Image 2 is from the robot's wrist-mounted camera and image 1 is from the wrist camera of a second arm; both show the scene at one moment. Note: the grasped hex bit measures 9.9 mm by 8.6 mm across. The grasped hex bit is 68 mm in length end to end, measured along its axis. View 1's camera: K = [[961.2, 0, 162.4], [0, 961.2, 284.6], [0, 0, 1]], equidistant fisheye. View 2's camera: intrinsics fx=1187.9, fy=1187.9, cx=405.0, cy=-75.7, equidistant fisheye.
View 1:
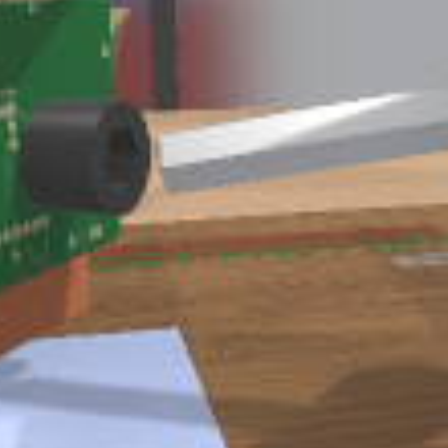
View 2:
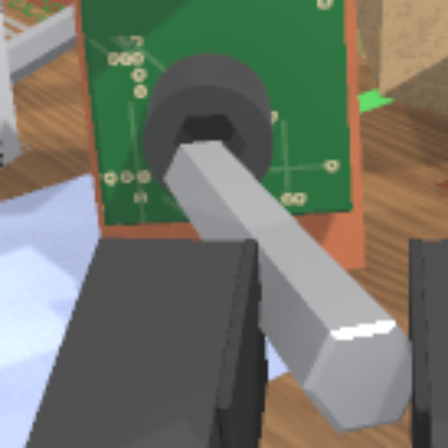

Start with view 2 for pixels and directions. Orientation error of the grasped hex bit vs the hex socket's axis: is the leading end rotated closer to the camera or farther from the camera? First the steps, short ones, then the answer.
Leading end at (201, 174)
50 mm back along its center line: (305, 304)
If it were straight, that would be at (193, 405)
The difference has a component of 92.6 px closer to the camera
At about 9.26 px/mm, that's 92.6 / 9.26 = 10.0 mm
Its back end leans asin(10.0 / 50) = 12° that way, so its leading end points farther from the camera
=> farther
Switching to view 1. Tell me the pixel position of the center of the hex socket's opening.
(122, 158)
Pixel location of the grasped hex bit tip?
(166, 163)
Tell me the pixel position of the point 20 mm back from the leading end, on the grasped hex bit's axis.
(300, 140)
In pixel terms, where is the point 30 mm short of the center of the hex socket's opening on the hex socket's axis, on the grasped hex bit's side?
(310, 168)
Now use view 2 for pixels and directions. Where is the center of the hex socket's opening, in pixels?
(208, 146)
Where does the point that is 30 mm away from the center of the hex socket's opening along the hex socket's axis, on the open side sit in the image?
(204, 254)
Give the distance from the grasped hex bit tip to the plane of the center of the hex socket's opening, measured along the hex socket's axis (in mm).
8.0
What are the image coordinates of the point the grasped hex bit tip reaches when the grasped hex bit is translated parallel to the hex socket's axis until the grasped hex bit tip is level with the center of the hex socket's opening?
(202, 148)
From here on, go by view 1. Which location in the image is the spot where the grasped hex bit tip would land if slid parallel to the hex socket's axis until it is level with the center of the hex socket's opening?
(119, 161)
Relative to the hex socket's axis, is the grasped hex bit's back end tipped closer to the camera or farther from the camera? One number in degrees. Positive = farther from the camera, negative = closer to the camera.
10
